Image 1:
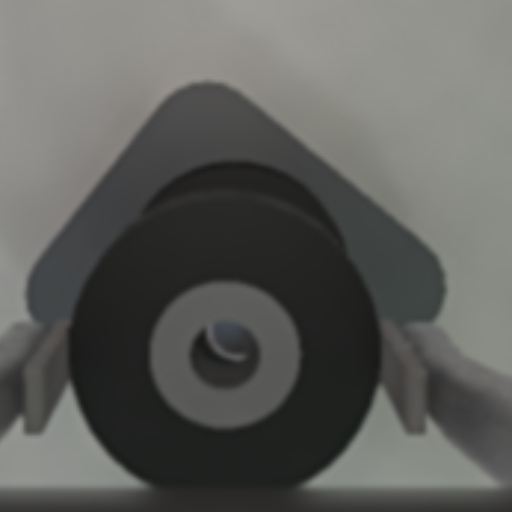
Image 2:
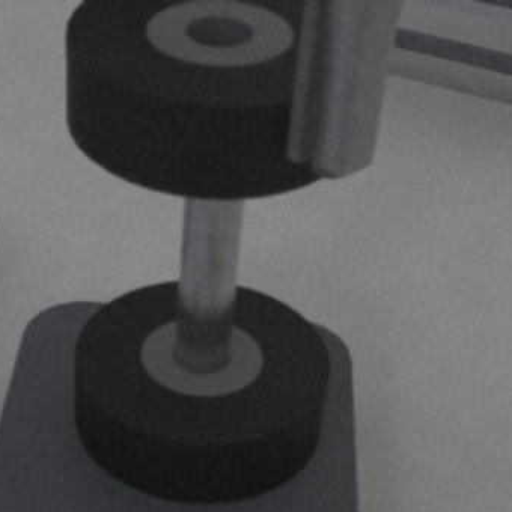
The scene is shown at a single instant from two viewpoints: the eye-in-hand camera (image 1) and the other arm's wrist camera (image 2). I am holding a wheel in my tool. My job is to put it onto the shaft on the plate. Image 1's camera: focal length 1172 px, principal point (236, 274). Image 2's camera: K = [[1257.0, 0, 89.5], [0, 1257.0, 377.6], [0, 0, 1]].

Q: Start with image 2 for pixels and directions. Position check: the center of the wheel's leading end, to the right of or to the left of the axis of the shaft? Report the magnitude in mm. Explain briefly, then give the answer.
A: Leading end at (212, 123), shaft at (219, 138)
Gap along the axis ≈ 1.5 mm
Pushed straight on, it lands at (211, 133)
Its miss has a component of 7.7 px to the left
Scale that way ≈ 7.63 px/mm
Offset = 7.7 / 7.63 = 1.0 mm
Answer: 1.0 mm left
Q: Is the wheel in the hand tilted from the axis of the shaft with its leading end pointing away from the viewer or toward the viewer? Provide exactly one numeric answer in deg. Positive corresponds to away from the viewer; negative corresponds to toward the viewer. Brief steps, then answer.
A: If it were straight, the wheel would be seen about 61° from end-on
It's seen about 61° from end-on
Its rear end leans 61 - 61 = 0°
Answer: 0
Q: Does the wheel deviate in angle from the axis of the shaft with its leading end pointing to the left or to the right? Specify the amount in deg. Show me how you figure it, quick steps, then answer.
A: Leading end at (212, 123)
10 mm back along its center line: (218, 53)
If it were straight, that would be at (218, 53)
The difference has a component of 0.0 px to the left
At about 7.97 px/mm, that's 0.0 / 7.97 = 0.0 mm
Its rear end leans asin(0.0 / 10) = 0° that way
Answer: 0 deg
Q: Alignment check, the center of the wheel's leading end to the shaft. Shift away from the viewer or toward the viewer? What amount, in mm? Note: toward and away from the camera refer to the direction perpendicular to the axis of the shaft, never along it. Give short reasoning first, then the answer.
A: Image 2: leading end at (212, 123), shaft at (219, 138)
Image 1: leading end at (225, 332), shaft at (237, 330)
Let g be the gap along the axis, d the offset away from image 2's camera, and s the offset to the right in image 2
s ≈ -1.0 mm
In image 2 it looks 1.9 mm out along the axis: 0.87 g + 0.5 d = 1.9
In image 1 it looks 0.2 mm out along the axis: 0.21 g - 0.64 d - 0.74 s = 0.2
Solving: g = 1.4 mm, d = 1.3 mm
Answer: 1.3 mm toward
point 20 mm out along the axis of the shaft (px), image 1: (239, 367)
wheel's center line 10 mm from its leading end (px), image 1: (225, 350)
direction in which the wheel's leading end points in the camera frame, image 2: [0.00, 0.76, 0.65]
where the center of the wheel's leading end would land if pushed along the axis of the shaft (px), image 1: (225, 330)
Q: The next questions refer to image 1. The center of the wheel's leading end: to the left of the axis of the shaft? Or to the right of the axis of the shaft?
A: left
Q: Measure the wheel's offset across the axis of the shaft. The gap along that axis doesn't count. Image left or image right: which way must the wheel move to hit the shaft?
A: Image right
